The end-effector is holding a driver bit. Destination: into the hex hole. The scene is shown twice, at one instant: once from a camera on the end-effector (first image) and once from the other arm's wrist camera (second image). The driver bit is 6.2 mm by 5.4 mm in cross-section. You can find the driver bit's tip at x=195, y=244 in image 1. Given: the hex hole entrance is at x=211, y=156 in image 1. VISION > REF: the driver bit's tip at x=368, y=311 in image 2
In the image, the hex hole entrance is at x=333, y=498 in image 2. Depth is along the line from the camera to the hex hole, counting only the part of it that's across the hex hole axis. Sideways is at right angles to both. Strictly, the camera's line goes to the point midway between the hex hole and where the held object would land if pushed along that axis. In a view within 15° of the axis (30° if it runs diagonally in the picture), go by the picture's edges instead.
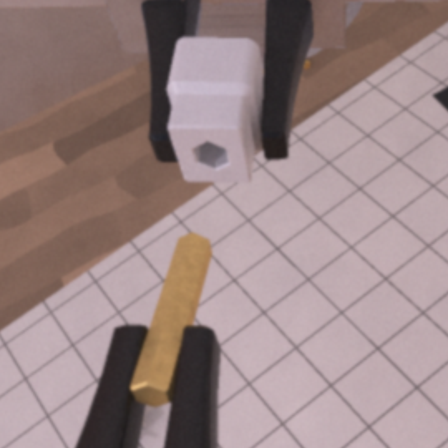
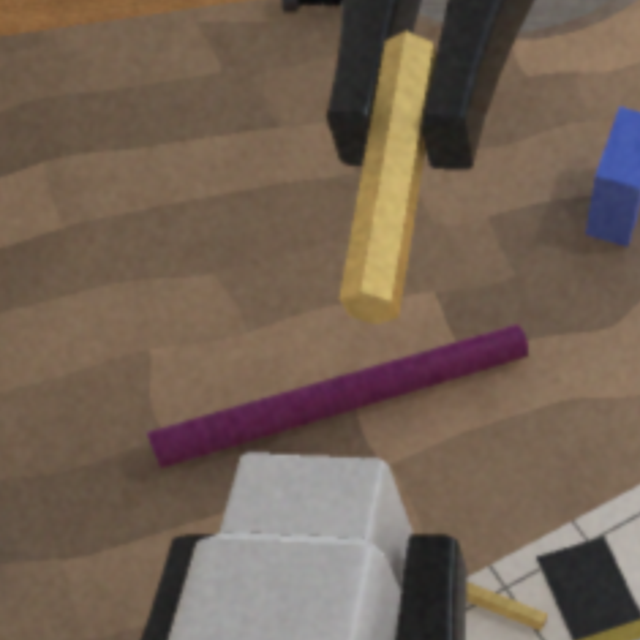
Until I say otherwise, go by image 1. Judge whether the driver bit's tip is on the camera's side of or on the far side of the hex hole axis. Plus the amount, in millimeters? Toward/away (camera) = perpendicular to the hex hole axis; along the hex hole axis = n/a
1.4 mm to the camera's side

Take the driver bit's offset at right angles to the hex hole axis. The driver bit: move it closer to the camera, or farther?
Farther

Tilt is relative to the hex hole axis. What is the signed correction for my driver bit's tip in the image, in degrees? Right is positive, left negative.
-4.9°

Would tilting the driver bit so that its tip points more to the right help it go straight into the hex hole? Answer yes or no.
no

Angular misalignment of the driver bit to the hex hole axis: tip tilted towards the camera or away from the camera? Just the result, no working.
Away

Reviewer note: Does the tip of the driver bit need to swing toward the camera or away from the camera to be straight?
The tip needs to swing 10.7° toward the camera.
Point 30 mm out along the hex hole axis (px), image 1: x=190, y=287
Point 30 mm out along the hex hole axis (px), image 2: x=386, y=264
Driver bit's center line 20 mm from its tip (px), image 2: x=396, y=148
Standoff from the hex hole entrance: 22.0 mm
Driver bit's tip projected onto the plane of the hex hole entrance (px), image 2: x=327, y=489
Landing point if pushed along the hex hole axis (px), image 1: x=210, y=151
